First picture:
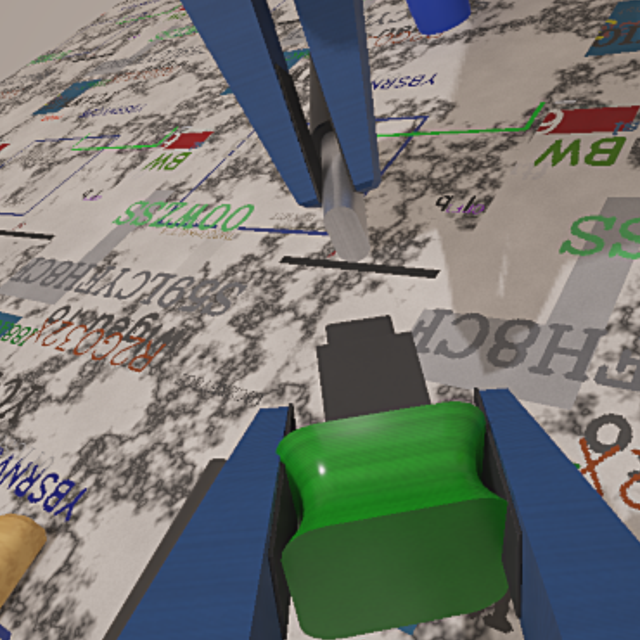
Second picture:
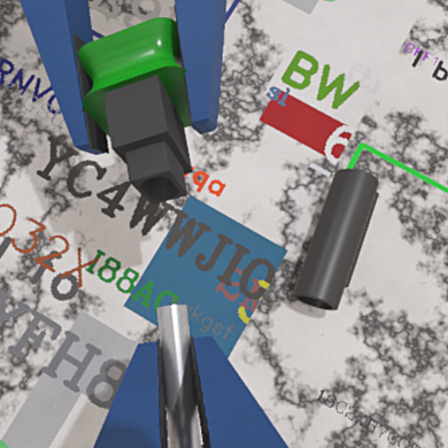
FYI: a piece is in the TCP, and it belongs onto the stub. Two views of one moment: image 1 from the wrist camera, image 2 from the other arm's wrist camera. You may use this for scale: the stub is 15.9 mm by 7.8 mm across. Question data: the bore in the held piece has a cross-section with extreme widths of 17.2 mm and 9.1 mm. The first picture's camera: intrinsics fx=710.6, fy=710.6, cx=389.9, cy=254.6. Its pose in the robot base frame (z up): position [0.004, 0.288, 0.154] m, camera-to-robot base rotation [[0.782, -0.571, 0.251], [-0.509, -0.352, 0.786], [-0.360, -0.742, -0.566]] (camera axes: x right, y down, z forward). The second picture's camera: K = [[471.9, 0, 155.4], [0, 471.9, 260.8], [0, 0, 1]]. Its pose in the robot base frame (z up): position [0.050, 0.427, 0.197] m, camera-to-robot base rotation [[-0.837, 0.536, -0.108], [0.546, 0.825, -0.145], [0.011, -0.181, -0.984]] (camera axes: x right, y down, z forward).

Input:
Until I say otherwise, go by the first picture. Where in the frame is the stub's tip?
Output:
x=347, y=235

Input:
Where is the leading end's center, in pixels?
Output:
x=361, y=356

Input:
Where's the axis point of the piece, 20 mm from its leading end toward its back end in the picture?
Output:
x=378, y=443

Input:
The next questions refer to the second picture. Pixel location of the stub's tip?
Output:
x=171, y=308

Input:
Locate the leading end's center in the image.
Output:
x=160, y=189

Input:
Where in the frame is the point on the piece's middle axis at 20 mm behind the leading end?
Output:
x=150, y=129

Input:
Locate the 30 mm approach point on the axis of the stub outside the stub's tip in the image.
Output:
x=161, y=203

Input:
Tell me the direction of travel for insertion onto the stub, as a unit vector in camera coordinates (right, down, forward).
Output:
[0.09, 0.98, -0.20]

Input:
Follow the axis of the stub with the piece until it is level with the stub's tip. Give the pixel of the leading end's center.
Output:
x=172, y=309

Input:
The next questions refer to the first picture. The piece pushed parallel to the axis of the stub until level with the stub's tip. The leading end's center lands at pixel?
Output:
x=352, y=247

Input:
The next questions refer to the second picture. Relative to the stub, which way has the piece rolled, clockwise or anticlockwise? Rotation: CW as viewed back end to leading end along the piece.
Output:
Clockwise

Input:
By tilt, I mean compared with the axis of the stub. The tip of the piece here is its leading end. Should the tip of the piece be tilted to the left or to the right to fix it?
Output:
The tip should be tilted to the left.

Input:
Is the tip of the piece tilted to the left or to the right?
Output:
The tip is tilted to the right.

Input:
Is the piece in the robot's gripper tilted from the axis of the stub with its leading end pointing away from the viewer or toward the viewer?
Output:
Toward

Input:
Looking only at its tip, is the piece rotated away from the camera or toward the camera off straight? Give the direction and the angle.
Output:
Toward the camera, 4°

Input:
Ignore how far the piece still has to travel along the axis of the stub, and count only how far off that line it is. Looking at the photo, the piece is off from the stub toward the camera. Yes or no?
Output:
No

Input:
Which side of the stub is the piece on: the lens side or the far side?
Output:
the far side

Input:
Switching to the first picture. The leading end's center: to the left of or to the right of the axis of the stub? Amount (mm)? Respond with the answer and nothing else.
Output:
1.0 mm right

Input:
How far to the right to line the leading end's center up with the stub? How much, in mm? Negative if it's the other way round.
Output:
-1.0
